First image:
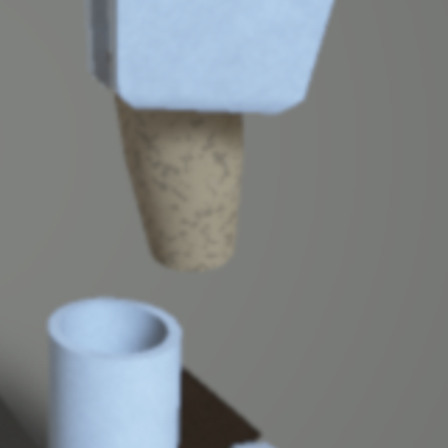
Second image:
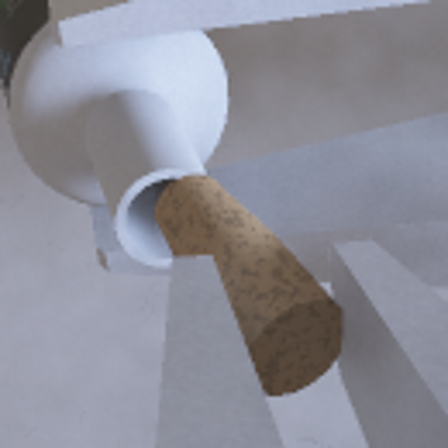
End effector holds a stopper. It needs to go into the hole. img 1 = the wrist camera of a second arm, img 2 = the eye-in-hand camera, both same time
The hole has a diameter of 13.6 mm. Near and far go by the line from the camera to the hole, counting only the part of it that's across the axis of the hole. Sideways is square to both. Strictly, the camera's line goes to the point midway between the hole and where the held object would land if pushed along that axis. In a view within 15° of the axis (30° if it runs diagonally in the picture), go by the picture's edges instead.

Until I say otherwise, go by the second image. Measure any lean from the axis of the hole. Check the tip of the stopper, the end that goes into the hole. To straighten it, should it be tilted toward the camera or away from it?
Away from it
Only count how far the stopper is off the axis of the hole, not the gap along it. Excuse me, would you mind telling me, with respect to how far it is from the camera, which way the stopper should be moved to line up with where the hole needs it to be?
Farther from the camera
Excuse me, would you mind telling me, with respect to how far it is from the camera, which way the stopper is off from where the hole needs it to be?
Too near the camera
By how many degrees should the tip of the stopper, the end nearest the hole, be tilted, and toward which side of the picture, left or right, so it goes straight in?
9° to the right
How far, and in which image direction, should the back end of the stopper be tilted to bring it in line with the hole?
9° to the left
